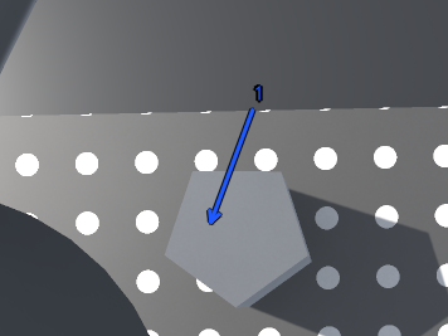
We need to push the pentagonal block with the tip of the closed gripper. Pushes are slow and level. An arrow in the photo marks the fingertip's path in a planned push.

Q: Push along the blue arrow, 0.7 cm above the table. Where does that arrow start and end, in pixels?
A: From (252, 110) to (211, 221)

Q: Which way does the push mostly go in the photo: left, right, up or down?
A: down

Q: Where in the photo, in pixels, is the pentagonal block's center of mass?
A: (243, 237)

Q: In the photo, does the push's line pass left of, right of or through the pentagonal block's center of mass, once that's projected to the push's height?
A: Left of it

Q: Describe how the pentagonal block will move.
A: It slides, and turns counterclockwise by about 30° (seen from above).
